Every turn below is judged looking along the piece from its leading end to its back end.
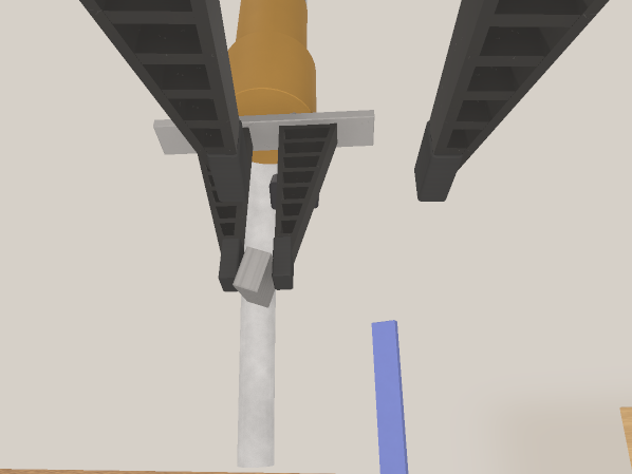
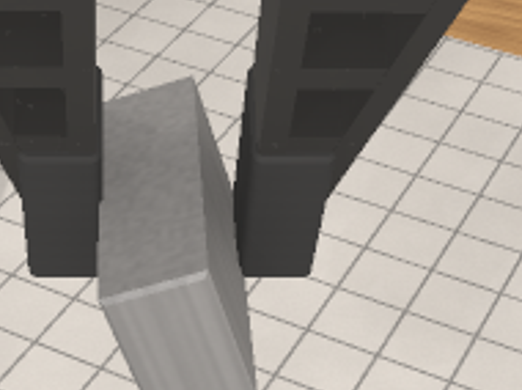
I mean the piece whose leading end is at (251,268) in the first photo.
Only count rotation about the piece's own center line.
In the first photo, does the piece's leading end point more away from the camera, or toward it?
Toward
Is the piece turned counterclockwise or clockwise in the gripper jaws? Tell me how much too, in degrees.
19.3° clockwise
